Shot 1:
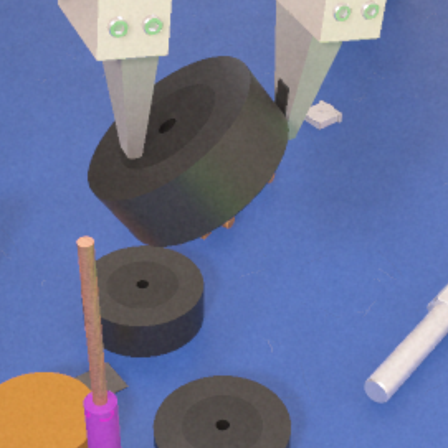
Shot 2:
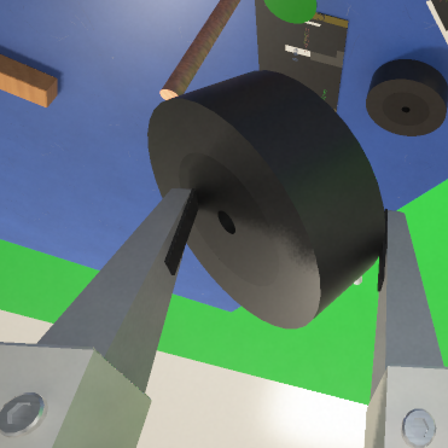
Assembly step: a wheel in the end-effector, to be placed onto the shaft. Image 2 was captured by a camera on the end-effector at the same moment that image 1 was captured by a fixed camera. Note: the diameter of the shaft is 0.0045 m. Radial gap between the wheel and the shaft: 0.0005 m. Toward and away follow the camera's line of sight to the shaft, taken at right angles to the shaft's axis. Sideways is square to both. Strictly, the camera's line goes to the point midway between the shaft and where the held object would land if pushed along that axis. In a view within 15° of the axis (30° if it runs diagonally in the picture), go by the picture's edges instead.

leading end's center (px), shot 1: (209, 175)
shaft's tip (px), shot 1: (85, 241)
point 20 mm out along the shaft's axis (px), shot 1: (79, 181)
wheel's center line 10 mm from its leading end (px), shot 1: (187, 149)
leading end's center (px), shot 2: (298, 180)
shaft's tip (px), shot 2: (169, 96)
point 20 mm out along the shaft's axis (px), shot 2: (127, 162)
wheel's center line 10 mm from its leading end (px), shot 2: (263, 200)
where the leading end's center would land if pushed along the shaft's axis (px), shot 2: (314, 132)
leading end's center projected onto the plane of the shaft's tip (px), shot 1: (209, 216)
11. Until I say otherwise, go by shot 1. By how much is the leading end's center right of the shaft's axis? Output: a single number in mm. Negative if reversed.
34
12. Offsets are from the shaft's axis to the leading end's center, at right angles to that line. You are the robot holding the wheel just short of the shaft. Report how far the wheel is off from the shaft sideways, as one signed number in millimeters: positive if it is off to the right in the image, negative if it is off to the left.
+34 mm
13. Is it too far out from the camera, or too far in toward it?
Too far out from the camera, 9 mm.
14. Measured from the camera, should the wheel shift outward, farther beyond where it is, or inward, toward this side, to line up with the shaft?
Inward
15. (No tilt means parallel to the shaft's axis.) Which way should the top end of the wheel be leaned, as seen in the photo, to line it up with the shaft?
Right
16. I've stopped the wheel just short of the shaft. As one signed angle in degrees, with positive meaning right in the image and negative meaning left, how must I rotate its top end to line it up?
35°
